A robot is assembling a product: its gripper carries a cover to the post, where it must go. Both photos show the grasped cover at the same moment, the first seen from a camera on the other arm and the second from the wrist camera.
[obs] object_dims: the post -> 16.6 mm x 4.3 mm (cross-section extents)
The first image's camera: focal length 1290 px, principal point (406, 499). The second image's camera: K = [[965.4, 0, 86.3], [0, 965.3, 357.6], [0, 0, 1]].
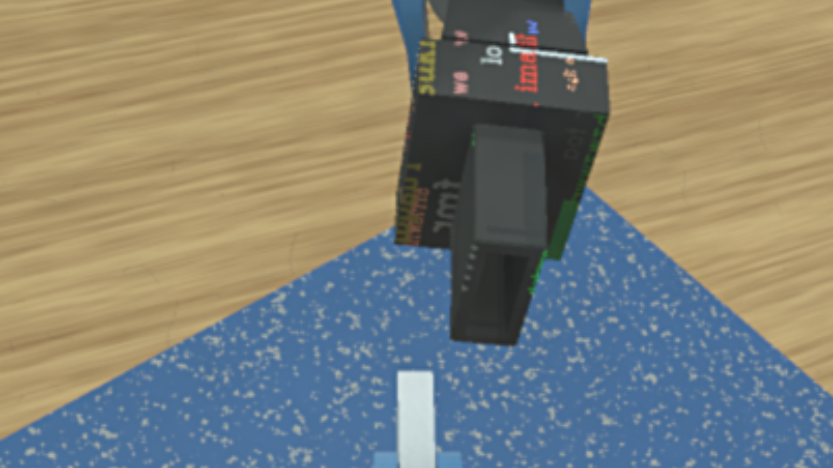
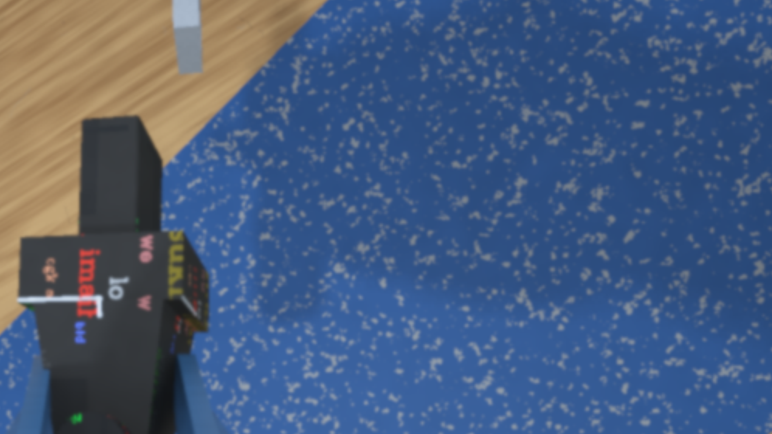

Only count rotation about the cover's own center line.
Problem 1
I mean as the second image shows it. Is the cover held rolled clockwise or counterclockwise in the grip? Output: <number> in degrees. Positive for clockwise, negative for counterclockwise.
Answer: -13
